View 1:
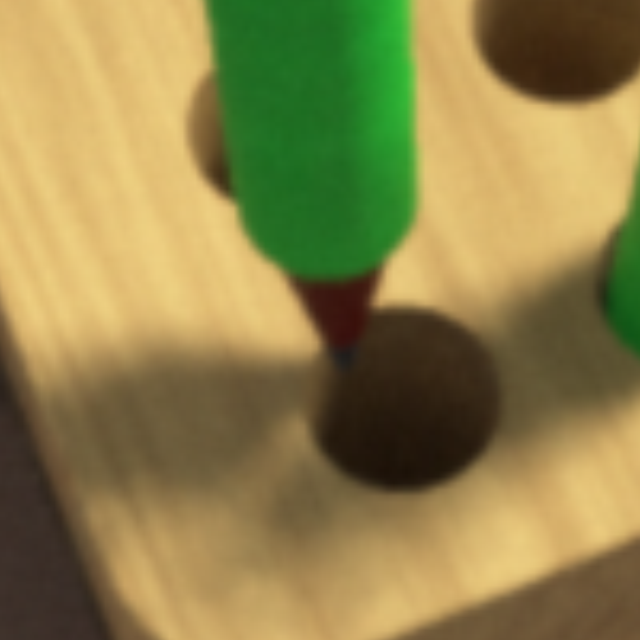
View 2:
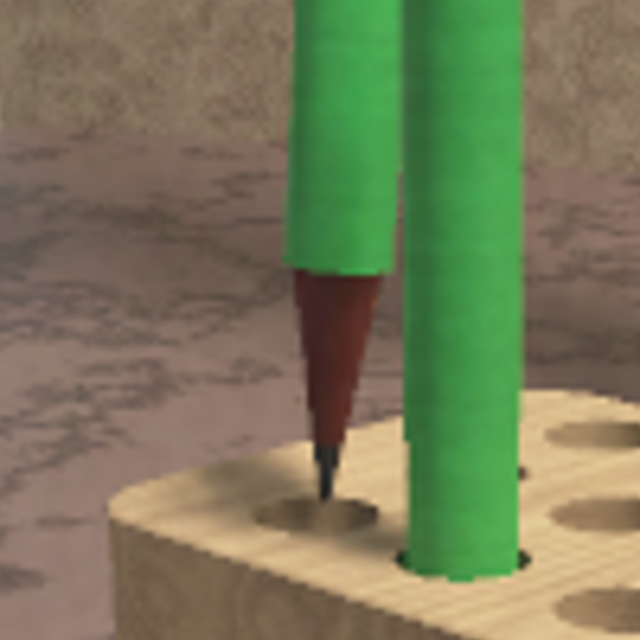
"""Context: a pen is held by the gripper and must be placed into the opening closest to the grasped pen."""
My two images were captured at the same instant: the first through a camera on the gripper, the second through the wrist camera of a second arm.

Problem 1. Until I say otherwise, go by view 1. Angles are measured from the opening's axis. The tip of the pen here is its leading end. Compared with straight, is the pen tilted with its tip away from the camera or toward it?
It's tilted with its tip toward the camera.
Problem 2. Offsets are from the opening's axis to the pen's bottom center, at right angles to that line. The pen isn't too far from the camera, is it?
Yes, it is.
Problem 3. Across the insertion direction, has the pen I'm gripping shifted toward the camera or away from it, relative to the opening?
It has shifted away from the camera.
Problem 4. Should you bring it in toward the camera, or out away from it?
In toward the camera
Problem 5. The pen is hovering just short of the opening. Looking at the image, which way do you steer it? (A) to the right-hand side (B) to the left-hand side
A
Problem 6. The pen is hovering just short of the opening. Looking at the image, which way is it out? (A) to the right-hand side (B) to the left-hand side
B
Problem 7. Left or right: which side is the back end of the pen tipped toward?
Left
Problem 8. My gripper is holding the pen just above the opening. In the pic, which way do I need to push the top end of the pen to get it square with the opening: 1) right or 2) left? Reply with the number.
1
